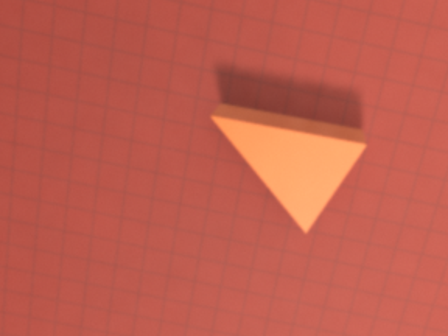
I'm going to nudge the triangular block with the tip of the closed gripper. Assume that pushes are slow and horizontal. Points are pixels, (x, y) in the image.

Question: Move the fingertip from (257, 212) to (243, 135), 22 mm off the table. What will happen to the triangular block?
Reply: It slides, and turns clockwise by about 15° (seen from above).
